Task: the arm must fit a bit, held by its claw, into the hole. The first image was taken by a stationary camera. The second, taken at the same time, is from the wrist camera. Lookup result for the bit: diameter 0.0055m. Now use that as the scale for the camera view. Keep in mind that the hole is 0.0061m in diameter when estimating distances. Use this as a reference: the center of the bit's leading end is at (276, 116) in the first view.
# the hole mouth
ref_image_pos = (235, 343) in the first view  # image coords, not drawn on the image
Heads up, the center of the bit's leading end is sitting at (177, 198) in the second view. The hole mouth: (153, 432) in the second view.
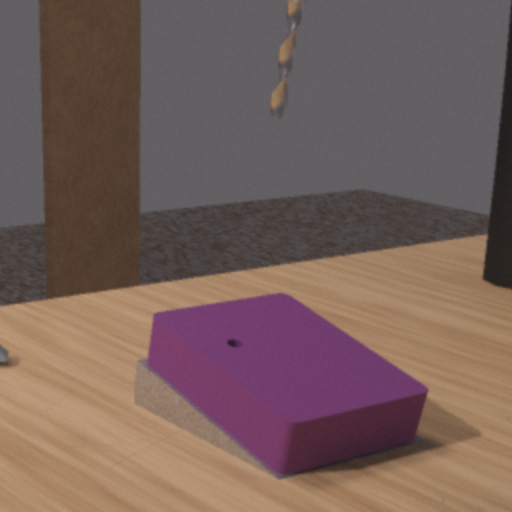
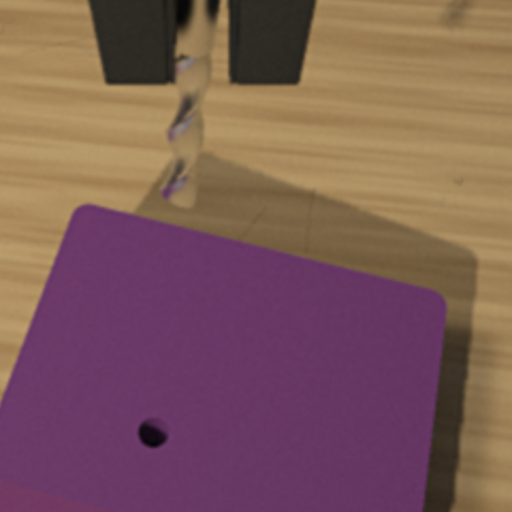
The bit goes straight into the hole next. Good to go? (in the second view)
Yes. It's lined up and straight, so slide it straight in.
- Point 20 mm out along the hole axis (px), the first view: (244, 291)
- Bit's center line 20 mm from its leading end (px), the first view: (287, 51)
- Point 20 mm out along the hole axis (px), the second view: (158, 385)
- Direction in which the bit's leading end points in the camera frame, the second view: [-0.07, 0.69, 0.72]
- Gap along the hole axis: 8.01 cm
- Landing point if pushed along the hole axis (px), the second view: (153, 432)
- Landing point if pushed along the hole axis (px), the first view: (235, 343)
